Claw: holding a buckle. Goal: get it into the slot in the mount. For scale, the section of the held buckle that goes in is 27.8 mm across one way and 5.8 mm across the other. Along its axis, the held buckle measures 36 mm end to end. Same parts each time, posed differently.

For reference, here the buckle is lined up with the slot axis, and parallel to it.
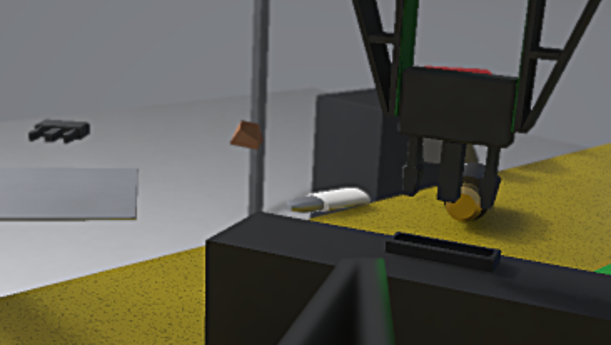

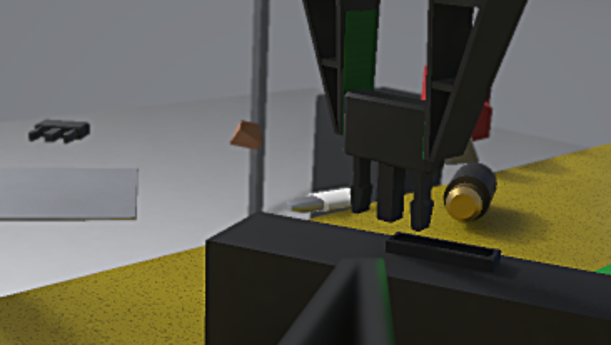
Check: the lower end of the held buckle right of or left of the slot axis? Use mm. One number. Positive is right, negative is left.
-16.3
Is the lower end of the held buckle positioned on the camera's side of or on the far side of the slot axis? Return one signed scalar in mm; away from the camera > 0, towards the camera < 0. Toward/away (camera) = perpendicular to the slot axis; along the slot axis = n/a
3.8
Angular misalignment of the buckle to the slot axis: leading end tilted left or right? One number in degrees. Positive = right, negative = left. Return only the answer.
2.0

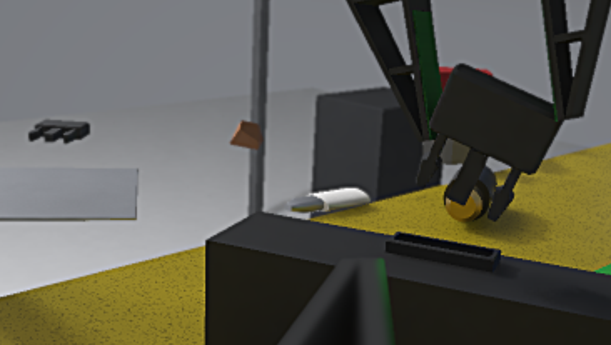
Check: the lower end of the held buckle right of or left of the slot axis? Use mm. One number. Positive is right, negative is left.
2.5
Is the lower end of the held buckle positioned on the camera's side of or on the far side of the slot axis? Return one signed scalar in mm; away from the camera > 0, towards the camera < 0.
1.3
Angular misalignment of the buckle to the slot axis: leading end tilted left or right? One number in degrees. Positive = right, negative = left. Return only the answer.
-17.1

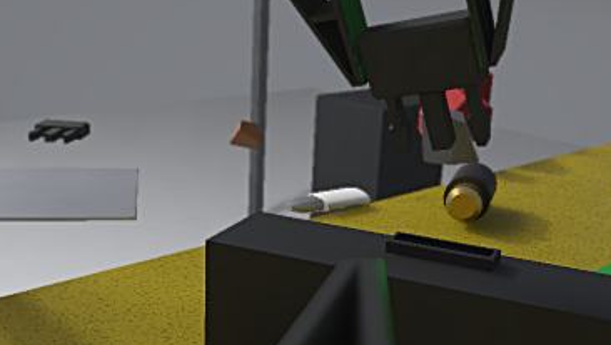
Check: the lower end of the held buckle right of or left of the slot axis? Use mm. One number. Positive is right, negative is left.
-2.6
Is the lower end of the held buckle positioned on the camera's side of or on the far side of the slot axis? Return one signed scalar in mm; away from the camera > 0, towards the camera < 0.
-0.9
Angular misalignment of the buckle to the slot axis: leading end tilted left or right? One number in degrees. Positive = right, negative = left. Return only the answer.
17.8

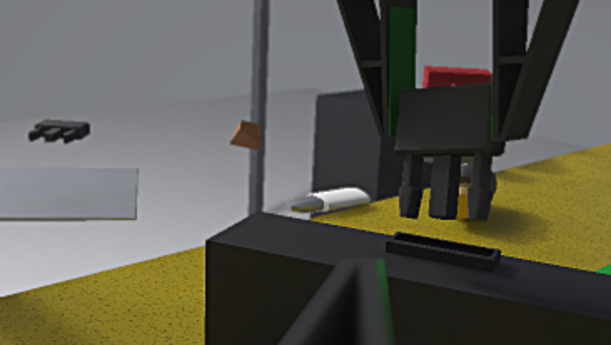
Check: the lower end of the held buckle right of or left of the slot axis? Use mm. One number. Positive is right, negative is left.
-1.2
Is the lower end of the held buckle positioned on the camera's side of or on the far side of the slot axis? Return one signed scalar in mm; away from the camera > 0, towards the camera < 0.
-11.4
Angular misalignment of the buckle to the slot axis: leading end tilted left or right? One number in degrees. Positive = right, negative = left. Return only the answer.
1.1

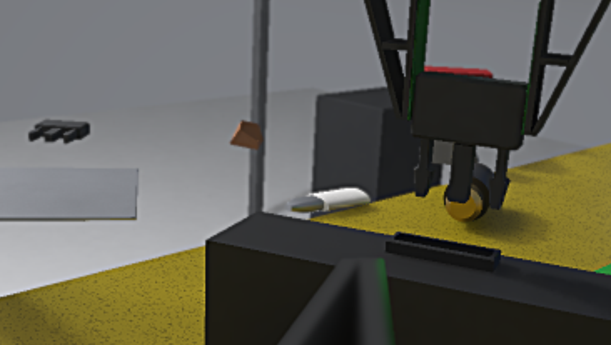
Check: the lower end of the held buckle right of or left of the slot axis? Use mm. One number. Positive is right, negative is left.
2.8
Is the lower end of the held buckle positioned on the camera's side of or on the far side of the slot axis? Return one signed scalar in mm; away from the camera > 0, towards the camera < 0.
8.5
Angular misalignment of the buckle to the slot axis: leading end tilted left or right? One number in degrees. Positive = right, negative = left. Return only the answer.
-0.7

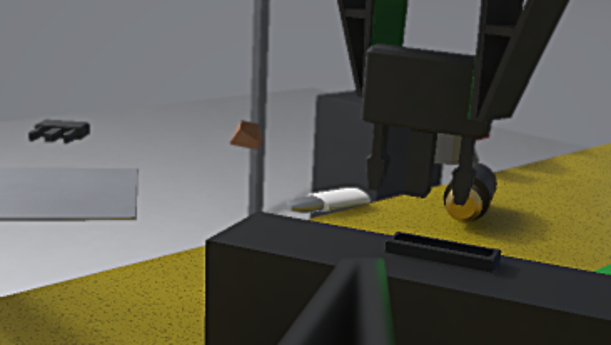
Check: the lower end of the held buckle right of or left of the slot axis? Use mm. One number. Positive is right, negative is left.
-8.3
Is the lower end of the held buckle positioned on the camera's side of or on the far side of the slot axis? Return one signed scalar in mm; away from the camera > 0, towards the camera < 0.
-25.5
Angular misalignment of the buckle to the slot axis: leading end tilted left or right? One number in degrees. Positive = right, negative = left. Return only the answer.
-0.9

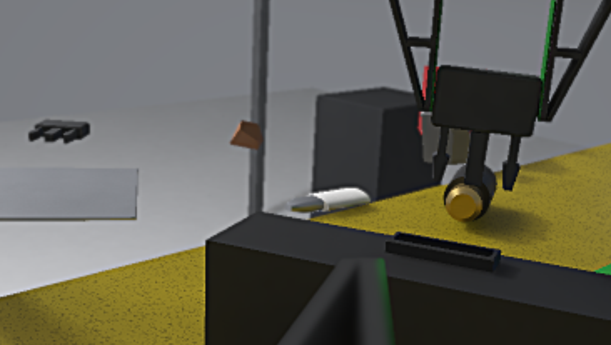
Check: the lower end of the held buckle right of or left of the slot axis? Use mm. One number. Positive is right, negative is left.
6.5
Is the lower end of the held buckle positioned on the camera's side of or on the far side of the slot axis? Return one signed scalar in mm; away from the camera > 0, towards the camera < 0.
34.0
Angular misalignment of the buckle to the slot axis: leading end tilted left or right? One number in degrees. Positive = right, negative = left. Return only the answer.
-2.4
